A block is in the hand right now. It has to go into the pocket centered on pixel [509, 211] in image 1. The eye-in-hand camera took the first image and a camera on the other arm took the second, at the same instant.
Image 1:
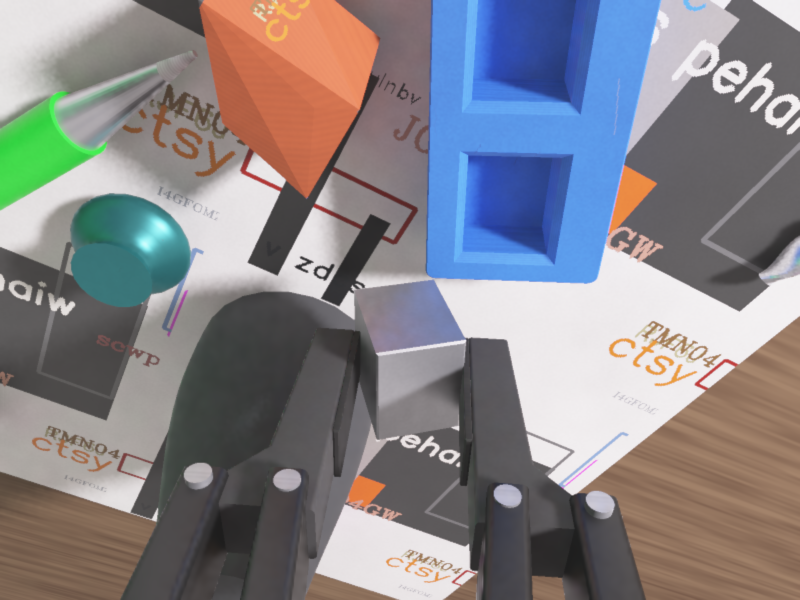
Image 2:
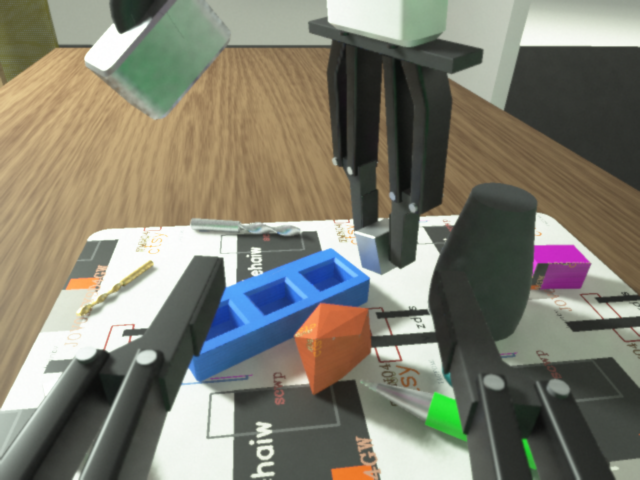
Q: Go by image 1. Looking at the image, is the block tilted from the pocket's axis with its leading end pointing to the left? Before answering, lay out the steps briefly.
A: Leading end at (393, 326)
20 mm back along its center line: (414, 378)
If it were straight, that would be at (386, 385)
The difference has a component of 27.8 px to the right
At about 4.45 px/mm, that's 27.8 / 4.45 = 6.2 mm
Its back end leans asin(6.2 / 20) = 18° that way, so its leading end points to the left
Answer: yes

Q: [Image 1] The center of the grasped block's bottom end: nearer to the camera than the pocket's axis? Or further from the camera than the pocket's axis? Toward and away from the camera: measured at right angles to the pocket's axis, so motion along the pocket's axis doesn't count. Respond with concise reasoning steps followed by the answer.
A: Image 1: leading end at (393, 326), pocket at (509, 211)
Image 2: leading end at (386, 264), pocket at (327, 273)
Let g be the gap along the axis, d the offset away from image 1's camera, and s the offset to the right in image 1
s ≈ -27.6 mm
In image 1 it looks 24.4 mm out along the axis: 0.54 g + 0.83 d + 0.13 s = 24.4
In image 2 it looks 8.2 mm out along the axis: 0.8 g + 0.39 d + 0.46 s = 8.2
Solving: g = 14.2 mm, d = 24.5 mm
Answer: further

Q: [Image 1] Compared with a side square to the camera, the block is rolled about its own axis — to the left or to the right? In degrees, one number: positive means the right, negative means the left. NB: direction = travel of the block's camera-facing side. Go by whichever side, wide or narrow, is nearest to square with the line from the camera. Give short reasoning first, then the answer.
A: Across its leading end, its midline runs from (356, 331) to (429, 321)
Square to the camera, that would run from (358, 340) to (428, 312)
So it's rolled about 18° to the right
Answer: 18

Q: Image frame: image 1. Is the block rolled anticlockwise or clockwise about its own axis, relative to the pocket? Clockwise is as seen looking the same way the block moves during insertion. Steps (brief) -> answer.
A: Across its leading end, its midline runs from (356, 331) to (429, 321)
Matched to the pocket, that would run from (356, 332) to (429, 320)
So it's rolled about 2° clockwise
Answer: clockwise

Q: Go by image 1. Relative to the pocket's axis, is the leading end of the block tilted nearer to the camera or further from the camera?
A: further
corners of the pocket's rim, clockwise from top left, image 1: (468, 159), (563, 162), (547, 259), (462, 256)
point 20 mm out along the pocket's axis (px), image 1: (515, 262)
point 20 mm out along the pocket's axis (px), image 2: (329, 248)
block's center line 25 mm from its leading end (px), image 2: (380, 227)
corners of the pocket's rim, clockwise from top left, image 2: (301, 272), (334, 259), (354, 275), (320, 289)
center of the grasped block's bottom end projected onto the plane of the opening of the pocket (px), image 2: (384, 281)
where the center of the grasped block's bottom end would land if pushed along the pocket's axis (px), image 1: (397, 290)

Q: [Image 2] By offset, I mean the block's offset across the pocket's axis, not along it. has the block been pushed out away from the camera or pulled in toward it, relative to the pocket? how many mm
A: pulled in toward the camera, 2.5 mm
